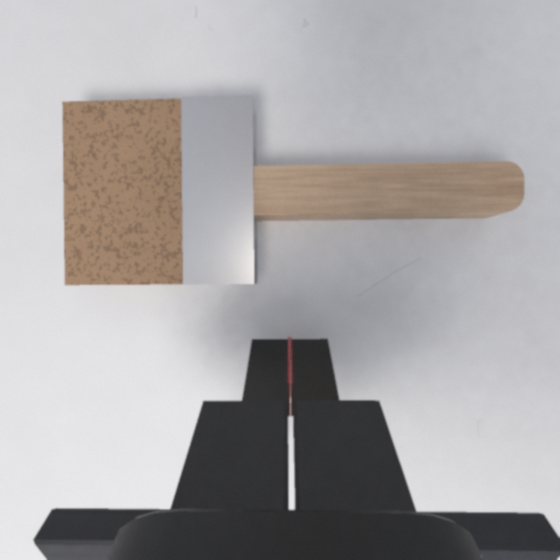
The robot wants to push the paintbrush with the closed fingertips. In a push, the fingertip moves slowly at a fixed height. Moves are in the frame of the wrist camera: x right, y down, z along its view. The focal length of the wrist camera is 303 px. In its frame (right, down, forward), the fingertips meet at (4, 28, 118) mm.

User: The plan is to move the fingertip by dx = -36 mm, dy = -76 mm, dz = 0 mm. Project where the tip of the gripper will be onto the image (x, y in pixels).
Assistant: (197, 157)

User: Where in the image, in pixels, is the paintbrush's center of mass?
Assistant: (232, 195)

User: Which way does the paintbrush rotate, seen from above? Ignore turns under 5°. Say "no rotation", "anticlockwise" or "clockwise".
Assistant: clockwise
